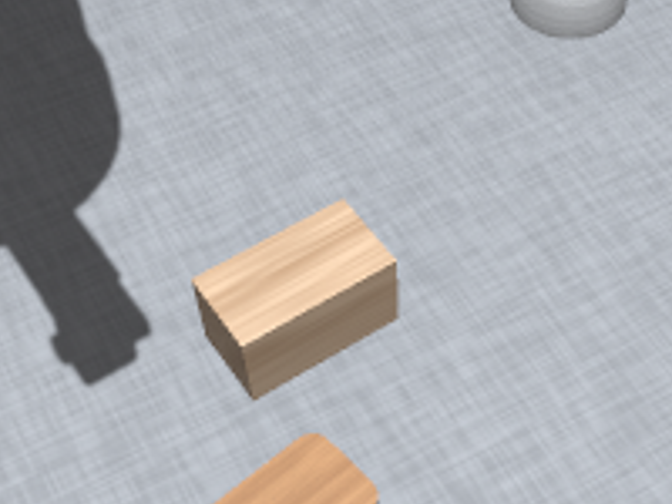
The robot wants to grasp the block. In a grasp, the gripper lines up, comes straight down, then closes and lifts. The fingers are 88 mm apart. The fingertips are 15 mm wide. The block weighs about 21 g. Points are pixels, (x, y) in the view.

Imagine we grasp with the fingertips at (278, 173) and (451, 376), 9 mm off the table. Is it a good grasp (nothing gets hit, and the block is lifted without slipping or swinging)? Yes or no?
Yes
